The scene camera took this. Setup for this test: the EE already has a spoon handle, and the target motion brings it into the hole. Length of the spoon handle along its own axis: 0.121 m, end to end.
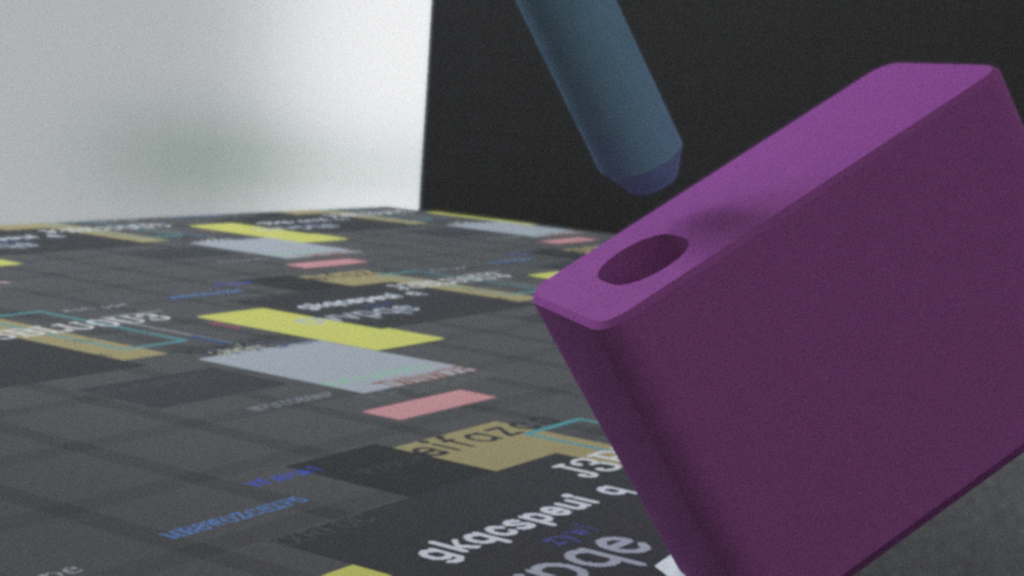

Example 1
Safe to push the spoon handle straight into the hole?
Not yet. Tilt the spoon handle's tail end 3° away from the viewer, pivoting on its leading end. Shift the spoon handle 5.8 mm to the left and 9.6 mm toward the viewer. Then guide it straight in.
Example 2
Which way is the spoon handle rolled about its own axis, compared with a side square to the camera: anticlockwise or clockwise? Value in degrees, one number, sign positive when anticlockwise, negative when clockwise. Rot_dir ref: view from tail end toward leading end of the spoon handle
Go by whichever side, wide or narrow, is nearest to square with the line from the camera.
+20
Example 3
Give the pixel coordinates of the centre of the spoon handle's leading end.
(652,182)
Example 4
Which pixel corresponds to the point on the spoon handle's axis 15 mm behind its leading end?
(605,84)
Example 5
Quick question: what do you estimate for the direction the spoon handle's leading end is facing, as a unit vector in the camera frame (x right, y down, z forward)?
[0.44, 0.83, 0.35]
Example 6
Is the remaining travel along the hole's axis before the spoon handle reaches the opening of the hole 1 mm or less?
No
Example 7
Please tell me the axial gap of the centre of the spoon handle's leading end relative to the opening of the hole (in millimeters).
5.8
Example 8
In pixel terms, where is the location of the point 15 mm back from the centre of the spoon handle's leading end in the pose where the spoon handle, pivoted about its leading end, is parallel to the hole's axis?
(602,83)
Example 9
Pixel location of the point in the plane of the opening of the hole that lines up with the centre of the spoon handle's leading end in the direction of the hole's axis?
(671,219)
